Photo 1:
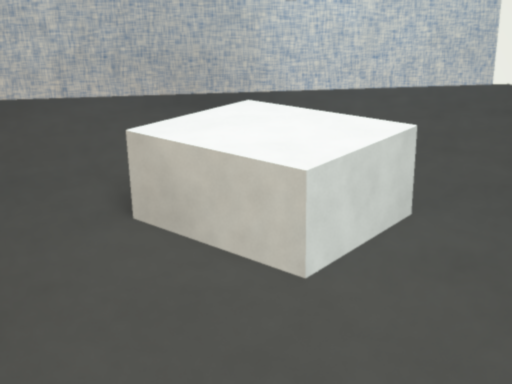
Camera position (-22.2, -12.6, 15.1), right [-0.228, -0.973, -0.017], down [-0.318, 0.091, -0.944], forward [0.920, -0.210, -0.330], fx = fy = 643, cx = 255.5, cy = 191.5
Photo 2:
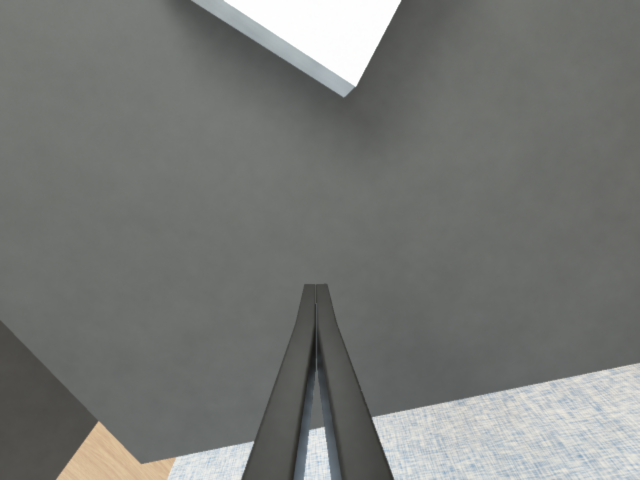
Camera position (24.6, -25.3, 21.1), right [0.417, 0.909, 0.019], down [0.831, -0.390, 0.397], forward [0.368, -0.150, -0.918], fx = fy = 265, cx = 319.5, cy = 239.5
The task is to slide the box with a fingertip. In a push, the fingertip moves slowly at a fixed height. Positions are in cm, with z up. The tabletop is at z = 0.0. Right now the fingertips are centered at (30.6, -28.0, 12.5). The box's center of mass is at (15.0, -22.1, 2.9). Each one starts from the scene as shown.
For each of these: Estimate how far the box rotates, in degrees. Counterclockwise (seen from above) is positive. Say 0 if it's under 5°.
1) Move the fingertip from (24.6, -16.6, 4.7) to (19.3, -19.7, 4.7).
0
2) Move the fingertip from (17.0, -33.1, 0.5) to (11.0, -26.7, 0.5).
-28
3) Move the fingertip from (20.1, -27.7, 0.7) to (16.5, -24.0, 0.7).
0
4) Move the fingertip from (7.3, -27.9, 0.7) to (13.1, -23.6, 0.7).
0
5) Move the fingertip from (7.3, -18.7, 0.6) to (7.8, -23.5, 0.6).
22
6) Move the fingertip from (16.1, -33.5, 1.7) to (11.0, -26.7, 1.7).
-26
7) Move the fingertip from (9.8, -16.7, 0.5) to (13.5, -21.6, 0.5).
14
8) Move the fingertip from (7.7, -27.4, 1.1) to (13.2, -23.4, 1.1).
0
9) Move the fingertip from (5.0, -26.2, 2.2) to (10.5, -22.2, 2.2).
-10
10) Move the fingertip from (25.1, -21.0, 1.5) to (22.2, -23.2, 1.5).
-11
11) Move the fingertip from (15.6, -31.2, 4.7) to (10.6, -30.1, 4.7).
-16
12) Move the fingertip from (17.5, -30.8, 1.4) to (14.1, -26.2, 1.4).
-16
